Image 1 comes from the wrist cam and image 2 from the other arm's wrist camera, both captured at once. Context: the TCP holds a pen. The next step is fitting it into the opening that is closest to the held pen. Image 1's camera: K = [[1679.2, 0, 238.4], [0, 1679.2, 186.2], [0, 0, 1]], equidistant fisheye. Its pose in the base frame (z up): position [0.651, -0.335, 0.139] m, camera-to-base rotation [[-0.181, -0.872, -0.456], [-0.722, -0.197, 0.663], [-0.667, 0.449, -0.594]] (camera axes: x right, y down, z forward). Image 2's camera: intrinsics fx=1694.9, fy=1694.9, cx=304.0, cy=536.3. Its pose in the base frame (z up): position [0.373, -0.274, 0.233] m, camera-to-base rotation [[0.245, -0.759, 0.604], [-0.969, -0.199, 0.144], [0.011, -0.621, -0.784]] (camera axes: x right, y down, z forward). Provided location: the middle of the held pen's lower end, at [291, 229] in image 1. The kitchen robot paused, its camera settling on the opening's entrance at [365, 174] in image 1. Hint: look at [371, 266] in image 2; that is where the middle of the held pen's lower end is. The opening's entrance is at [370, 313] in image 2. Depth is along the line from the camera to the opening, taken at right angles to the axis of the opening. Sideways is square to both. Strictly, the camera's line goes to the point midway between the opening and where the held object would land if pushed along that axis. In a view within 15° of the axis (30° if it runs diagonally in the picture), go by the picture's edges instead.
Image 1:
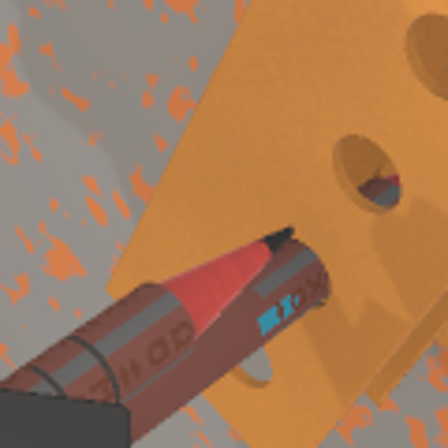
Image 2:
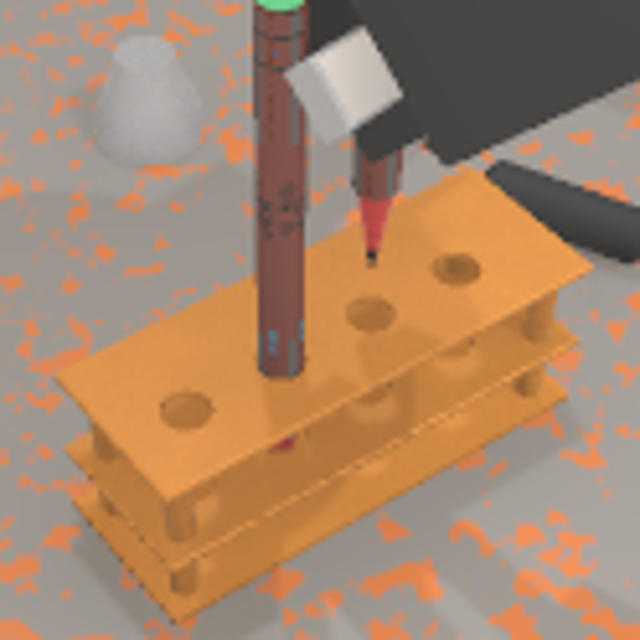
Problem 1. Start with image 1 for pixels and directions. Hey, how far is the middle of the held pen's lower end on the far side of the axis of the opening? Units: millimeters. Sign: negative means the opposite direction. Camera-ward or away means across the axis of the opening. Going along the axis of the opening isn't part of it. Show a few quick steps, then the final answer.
Image 1: leading end at [291, 229], opening at [365, 174]
Image 2: leading end at [371, 266], opening at [370, 313]
Let g be the gap along the axis, d the offset away from image 1's camera, and s the offset downward in image 1
s ≈ 0.1 mm
In image 1 it looks 8.6 mm out along the axis: 0.76 g + 0.65 d = 8.6
In image 2 it looks 7.7 mm out along the axis: 0.72 g - 0.31 d - 0.62 s = 7.7
Solving: g = 11.0 mm, d = 0.4 mm
So: 0.4
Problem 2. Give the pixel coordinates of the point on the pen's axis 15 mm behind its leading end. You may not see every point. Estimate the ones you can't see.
[180, 308]
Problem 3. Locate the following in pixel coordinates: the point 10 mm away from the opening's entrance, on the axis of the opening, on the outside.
[299, 222]
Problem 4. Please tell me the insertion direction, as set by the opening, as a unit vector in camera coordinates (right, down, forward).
[0.67, -0.45, 0.59]
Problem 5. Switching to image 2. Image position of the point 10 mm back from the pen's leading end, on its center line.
[374, 218]
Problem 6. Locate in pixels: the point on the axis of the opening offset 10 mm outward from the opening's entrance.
[373, 269]
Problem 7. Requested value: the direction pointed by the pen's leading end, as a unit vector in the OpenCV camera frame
[-0.01, 0.62, 0.78]
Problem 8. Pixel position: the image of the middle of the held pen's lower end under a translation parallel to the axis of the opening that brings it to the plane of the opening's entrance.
[369, 314]
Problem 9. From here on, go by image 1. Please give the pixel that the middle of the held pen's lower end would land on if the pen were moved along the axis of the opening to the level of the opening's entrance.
[364, 176]
